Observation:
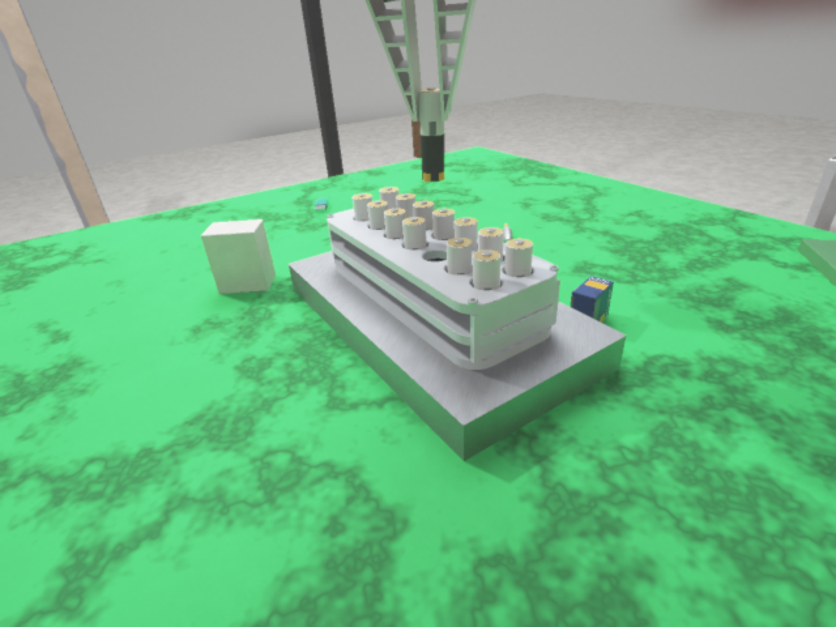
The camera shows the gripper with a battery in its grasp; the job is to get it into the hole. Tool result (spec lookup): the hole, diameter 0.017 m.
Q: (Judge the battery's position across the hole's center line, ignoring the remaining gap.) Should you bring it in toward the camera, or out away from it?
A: In toward the camera
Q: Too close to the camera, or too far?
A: Too far.
